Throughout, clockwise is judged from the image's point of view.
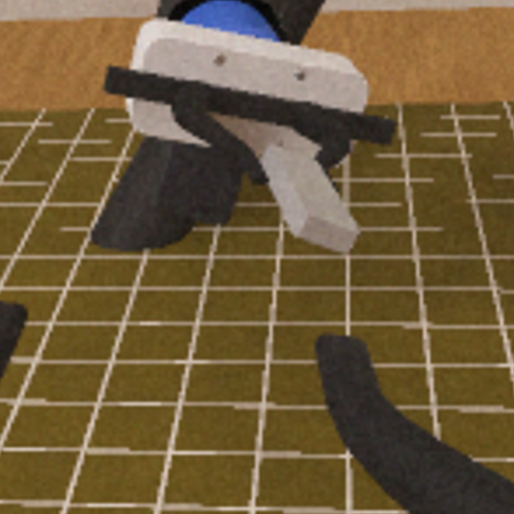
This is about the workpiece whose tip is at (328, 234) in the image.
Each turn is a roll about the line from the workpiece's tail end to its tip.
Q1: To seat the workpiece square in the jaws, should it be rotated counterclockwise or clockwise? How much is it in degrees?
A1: 10 degrees counterclockwise

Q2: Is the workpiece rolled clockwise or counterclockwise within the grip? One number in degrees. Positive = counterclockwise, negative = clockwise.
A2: -10
